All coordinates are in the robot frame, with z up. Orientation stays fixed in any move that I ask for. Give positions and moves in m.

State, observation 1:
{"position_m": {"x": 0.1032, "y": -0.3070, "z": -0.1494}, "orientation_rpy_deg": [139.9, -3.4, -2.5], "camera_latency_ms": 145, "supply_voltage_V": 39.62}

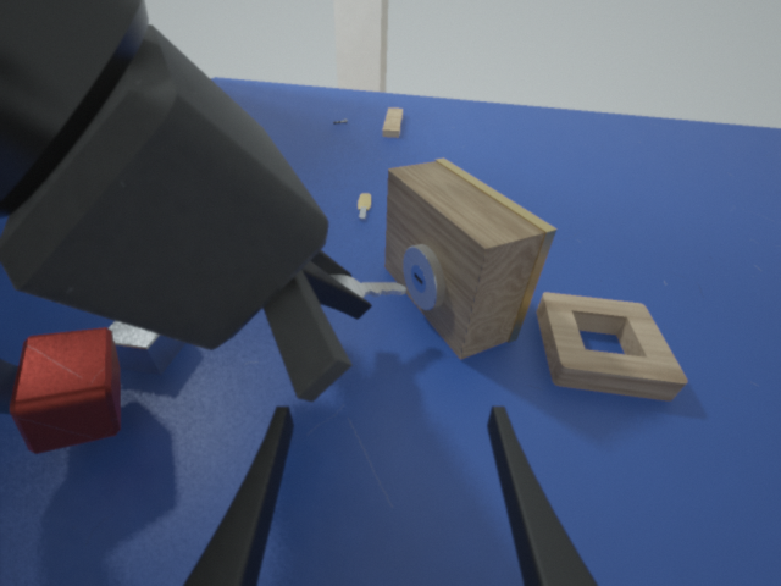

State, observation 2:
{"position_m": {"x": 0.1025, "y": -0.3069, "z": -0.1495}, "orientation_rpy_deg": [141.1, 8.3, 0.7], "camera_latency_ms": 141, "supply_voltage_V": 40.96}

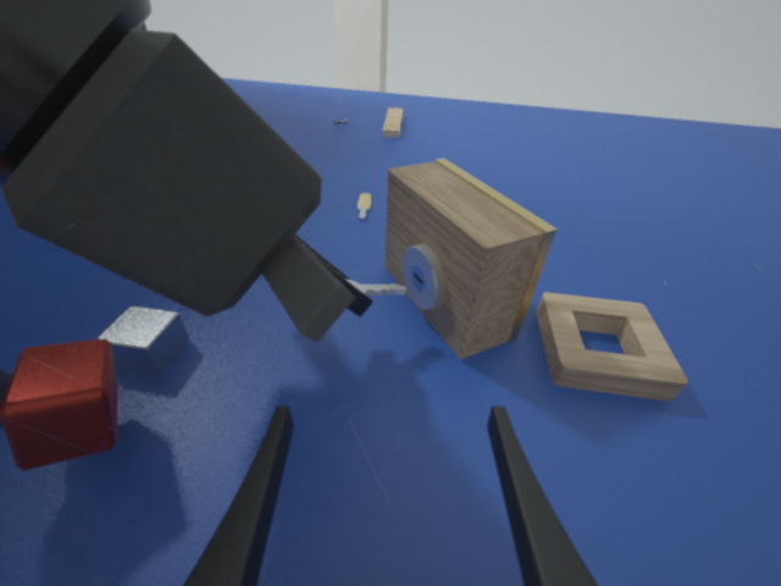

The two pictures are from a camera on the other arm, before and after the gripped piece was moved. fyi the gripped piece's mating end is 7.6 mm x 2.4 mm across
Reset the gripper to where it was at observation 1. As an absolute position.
{"x": 0.1032, "y": -0.3070, "z": -0.1494}

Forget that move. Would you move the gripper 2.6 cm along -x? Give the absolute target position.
{"x": 0.0765, "y": -0.3069, "z": -0.1495}
